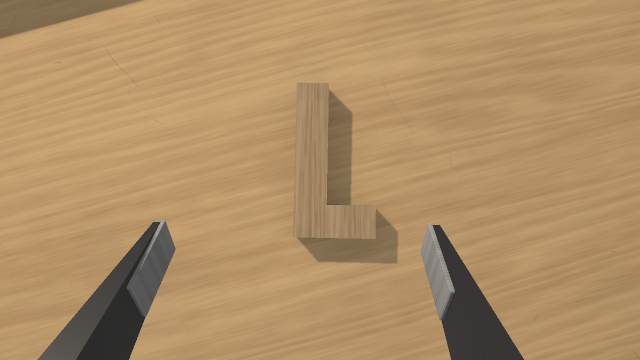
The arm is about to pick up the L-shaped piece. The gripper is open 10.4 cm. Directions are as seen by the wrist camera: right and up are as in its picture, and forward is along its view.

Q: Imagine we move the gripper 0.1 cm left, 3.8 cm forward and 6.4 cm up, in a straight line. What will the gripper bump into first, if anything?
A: Nothing

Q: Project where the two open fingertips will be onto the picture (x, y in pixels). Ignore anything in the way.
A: [200, 100] and [400, 101]

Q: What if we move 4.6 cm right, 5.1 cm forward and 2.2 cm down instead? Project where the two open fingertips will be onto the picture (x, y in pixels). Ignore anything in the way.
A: [292, 259] and [480, 261]

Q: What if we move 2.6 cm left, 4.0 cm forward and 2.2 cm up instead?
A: [154, 180] and [352, 182]
